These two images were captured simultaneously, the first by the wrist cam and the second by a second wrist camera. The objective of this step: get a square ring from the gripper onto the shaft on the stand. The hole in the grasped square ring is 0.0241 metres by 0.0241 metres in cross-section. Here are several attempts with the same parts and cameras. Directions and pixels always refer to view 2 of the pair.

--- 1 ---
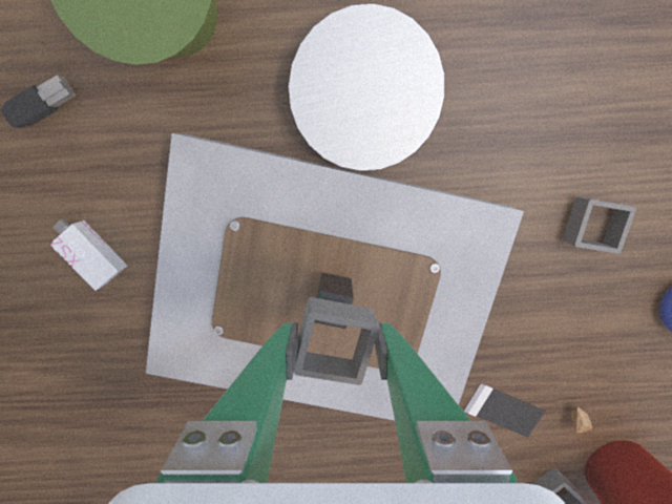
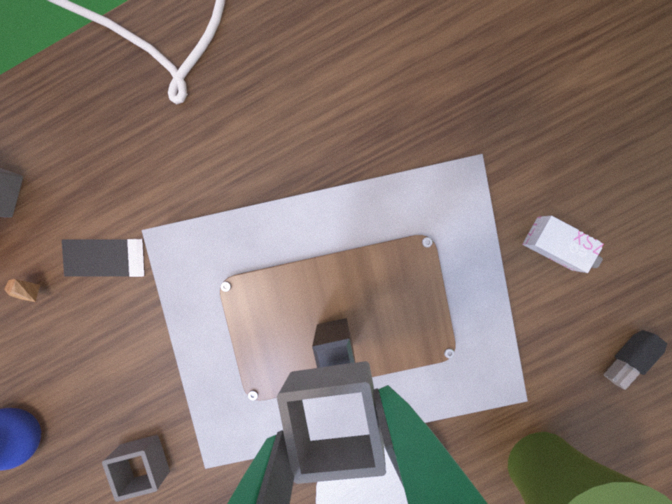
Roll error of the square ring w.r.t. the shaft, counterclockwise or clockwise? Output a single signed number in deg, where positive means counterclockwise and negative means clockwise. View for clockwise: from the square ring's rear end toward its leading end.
-2
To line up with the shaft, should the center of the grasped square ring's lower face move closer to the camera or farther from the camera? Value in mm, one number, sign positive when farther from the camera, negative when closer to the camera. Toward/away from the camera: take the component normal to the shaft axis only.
-2.4
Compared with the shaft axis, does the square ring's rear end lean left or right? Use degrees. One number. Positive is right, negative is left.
-6
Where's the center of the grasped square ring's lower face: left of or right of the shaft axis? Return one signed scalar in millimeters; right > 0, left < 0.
+0.6
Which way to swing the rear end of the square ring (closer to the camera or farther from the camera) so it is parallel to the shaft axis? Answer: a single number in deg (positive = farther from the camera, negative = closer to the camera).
+1
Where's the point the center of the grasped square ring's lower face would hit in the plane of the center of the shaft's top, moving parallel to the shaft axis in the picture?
(335, 367)

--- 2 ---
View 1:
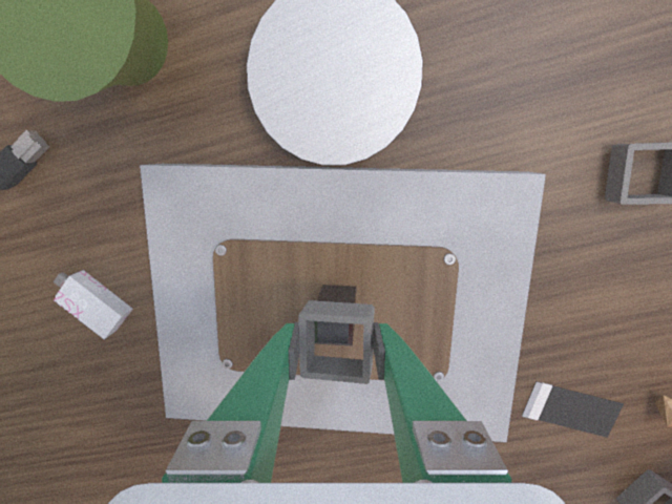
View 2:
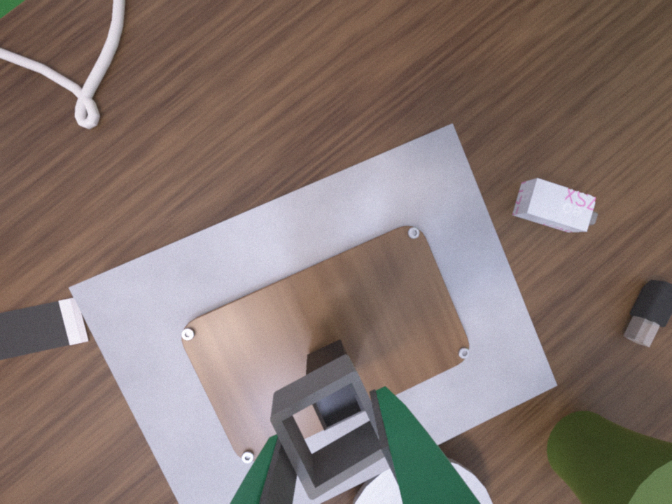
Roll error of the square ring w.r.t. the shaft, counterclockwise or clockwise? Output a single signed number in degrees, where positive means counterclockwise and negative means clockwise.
+1
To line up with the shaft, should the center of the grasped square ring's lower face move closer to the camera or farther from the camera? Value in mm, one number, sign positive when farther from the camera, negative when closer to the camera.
-0.2
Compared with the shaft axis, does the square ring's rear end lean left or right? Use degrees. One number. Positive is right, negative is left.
+5
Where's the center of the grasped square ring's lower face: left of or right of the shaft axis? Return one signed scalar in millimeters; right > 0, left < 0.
-3.6
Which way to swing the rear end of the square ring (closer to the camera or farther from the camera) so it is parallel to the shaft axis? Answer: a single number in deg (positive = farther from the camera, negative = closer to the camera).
+1
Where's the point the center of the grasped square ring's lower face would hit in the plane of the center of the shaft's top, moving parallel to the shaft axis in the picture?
(327, 404)
